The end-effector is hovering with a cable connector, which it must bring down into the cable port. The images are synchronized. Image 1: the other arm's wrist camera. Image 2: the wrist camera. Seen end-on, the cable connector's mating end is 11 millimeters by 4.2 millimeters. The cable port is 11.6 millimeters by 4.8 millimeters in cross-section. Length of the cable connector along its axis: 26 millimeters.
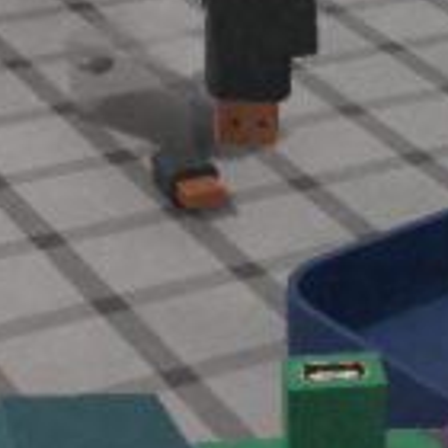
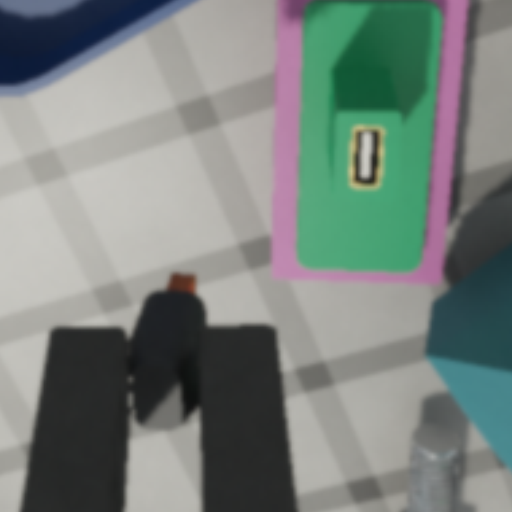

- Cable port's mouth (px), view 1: (333, 370)
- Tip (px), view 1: (245, 142)
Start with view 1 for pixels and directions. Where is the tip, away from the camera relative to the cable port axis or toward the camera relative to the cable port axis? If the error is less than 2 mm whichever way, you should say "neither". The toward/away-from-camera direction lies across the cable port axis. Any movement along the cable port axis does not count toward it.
Away
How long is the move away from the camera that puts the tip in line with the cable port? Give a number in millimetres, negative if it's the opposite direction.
-30
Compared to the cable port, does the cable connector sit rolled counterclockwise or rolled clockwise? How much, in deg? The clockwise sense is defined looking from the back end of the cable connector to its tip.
Counterclockwise, 3°
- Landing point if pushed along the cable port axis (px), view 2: (197, 208)
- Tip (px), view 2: (185, 302)
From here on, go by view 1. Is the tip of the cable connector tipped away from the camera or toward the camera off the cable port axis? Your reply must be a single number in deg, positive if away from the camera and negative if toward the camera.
-5
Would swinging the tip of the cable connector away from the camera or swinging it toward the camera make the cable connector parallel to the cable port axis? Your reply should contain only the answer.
Away
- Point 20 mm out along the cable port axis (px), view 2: (376, 213)
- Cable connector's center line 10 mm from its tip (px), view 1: (247, 85)
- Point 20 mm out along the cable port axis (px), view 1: (333, 270)
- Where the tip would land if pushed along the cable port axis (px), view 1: (251, 292)
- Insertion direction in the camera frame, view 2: [0.09, -0.39, 0.92]
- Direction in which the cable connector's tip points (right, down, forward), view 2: [0.17, -0.31, 0.94]
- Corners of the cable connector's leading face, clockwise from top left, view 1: (214, 137), (273, 139), (277, 146), (217, 145)
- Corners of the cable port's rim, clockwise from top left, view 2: (354, 128), (381, 129), (378, 185), (351, 184)
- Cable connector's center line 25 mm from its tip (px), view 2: (157, 394)
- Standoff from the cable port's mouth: 30 mm
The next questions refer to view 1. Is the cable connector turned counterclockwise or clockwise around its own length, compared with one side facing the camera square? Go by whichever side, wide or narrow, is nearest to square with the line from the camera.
Counterclockwise
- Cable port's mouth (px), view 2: (366, 157)
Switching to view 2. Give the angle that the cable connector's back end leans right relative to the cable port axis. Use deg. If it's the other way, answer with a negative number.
-4
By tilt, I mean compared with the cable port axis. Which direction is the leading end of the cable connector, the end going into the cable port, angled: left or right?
right
